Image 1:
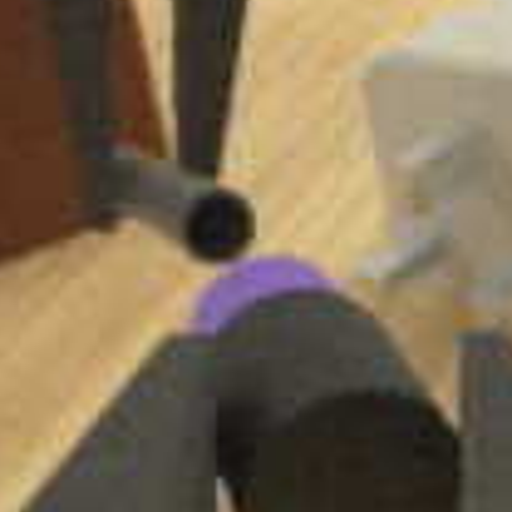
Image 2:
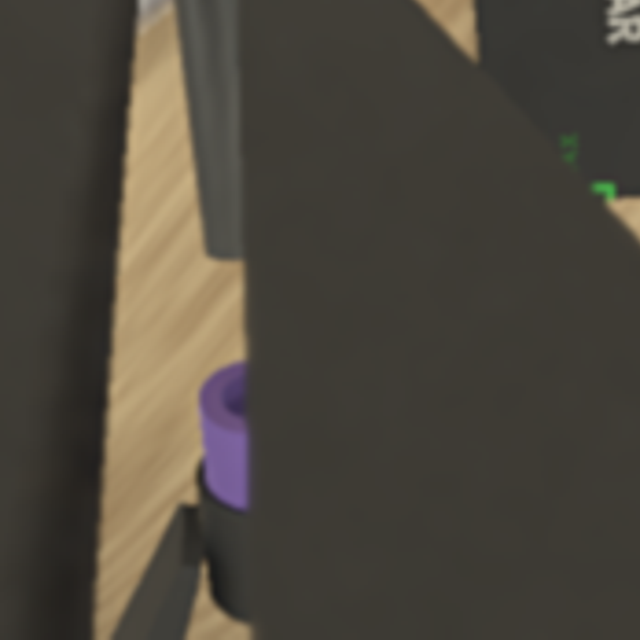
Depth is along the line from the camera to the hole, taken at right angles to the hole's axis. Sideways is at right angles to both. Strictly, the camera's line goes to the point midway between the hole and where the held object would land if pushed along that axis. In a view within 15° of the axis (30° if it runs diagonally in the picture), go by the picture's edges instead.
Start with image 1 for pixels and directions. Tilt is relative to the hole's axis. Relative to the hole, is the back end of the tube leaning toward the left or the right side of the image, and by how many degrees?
Toward the left side, 7 degrees
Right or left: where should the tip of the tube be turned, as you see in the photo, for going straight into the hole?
left
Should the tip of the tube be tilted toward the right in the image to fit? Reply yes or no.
no
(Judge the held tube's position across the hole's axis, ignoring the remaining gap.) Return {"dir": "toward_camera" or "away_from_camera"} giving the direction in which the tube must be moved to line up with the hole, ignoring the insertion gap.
{"dir": "away_from_camera"}
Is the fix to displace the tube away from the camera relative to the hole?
Yes
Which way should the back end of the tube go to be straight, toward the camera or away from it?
Toward the camera, by 9°.
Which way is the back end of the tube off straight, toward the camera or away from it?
Away from the camera, by 9°.
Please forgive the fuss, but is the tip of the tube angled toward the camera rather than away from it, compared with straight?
Yes
